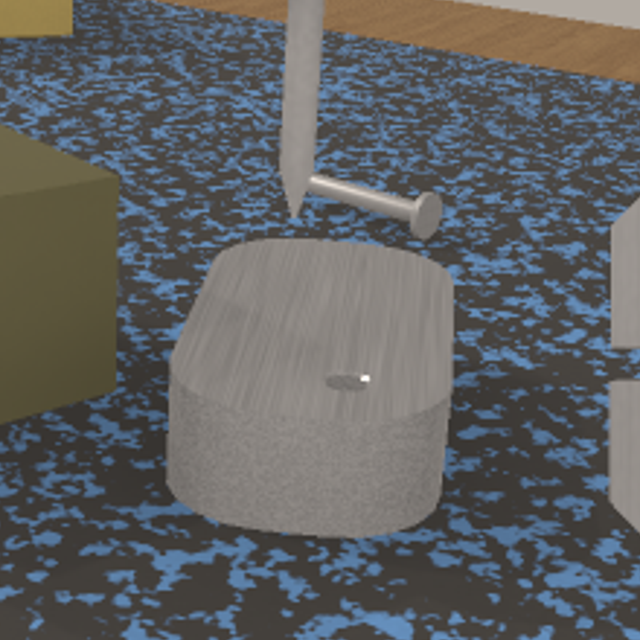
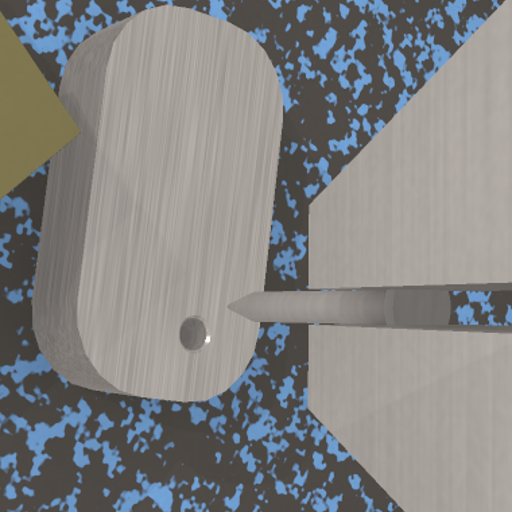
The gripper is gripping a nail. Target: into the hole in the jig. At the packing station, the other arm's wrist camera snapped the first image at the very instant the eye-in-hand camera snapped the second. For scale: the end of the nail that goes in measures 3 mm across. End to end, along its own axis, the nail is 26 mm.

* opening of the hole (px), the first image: (346, 380)
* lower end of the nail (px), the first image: (293, 217)
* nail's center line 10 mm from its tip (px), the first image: (300, 105)
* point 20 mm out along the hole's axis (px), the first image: (364, 163)
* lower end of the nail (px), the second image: (228, 306)
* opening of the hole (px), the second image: (194, 334)
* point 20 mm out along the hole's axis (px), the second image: (309, 339)
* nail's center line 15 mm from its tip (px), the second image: (327, 307)
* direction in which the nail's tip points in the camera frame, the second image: [-0.50, 0.01, 0.87]
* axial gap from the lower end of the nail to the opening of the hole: 13.8 mm
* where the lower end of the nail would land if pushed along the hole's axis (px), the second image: (156, 306)
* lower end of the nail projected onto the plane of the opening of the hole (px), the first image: (284, 363)
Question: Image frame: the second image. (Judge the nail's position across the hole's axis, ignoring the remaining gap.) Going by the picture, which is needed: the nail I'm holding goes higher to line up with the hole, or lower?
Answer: lower
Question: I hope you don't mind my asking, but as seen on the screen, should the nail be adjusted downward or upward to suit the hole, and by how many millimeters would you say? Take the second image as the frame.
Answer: Downward, 3.1 mm
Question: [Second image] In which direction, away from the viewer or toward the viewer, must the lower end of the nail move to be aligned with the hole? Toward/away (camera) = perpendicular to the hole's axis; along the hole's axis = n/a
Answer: away
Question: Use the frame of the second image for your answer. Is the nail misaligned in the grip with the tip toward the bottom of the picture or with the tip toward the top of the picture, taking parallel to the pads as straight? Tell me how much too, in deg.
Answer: 0.1° down
